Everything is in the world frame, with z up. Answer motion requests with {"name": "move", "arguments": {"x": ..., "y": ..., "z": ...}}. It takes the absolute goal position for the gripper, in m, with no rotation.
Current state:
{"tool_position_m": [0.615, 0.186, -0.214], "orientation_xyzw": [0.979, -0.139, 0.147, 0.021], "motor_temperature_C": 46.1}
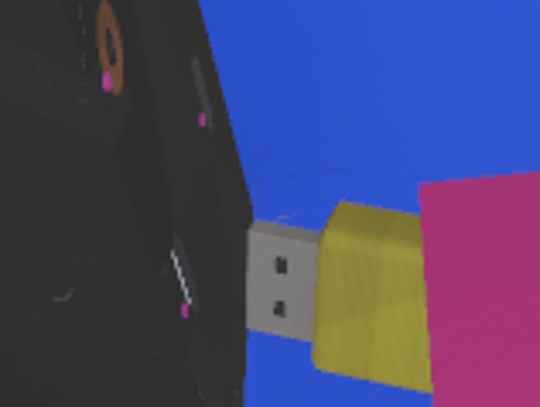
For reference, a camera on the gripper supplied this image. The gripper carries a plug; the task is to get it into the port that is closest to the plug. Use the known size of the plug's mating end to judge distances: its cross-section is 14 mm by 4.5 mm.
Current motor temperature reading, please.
46.1 C
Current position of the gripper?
[0.615, 0.186, -0.214]
